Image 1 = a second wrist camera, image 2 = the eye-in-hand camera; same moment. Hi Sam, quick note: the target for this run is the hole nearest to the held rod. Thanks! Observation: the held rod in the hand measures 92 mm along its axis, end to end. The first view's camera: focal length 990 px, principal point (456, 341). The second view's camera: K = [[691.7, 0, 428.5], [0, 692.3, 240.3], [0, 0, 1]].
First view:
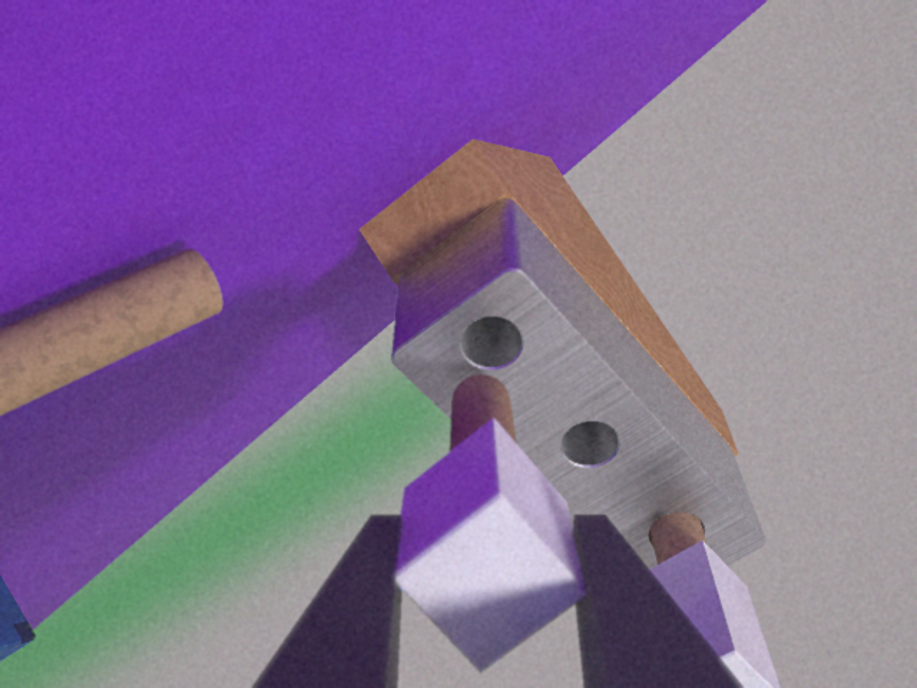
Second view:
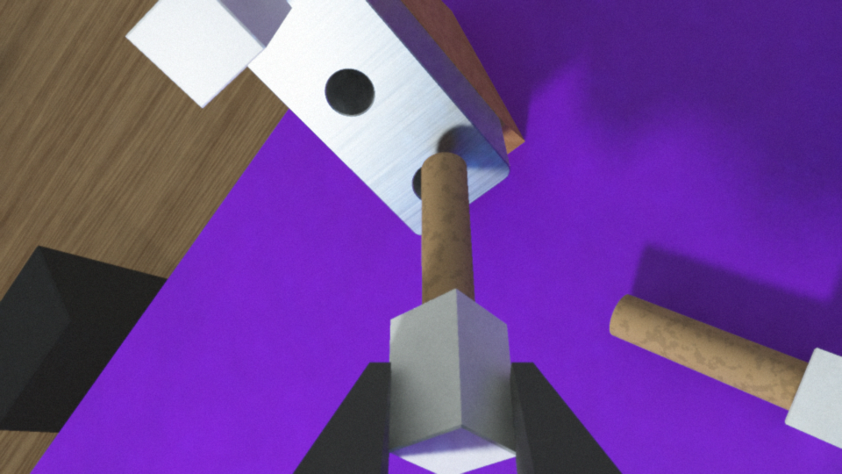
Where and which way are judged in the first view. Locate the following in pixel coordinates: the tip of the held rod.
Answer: (480, 402)

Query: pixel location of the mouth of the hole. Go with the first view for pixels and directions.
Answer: (491, 343)

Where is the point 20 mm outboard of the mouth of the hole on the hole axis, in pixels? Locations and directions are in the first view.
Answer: (494, 390)

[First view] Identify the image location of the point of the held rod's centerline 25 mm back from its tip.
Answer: (482, 437)

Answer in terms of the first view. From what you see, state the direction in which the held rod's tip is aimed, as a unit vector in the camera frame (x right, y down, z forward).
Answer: [0.01, -0.25, 0.97]

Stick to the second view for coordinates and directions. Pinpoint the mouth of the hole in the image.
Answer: (435, 183)

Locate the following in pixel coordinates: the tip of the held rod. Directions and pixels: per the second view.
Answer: (444, 168)

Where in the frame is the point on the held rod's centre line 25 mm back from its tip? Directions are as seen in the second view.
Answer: (446, 229)

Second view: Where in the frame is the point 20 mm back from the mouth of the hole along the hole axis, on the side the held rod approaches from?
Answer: (435, 214)

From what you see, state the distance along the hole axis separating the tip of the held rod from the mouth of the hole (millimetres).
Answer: 10.1

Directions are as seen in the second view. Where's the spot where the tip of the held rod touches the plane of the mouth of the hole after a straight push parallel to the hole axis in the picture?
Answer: (443, 154)

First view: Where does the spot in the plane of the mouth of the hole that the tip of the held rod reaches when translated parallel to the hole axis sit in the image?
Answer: (480, 378)

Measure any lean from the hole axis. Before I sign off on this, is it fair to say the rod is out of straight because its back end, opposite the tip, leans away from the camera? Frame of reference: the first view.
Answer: No

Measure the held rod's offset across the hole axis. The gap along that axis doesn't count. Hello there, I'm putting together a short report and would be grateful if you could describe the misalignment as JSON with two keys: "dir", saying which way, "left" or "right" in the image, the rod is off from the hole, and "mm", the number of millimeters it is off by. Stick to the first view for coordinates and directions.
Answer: {"dir": "left", "mm": 3.2}

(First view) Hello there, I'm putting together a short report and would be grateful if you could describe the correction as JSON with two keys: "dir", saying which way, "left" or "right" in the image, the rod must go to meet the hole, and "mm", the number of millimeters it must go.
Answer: {"dir": "right", "mm": 3.2}

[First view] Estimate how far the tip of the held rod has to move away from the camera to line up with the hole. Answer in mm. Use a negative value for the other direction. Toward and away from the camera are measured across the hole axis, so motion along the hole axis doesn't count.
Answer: -10.5

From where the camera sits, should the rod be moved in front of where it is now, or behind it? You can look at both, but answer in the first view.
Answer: in front
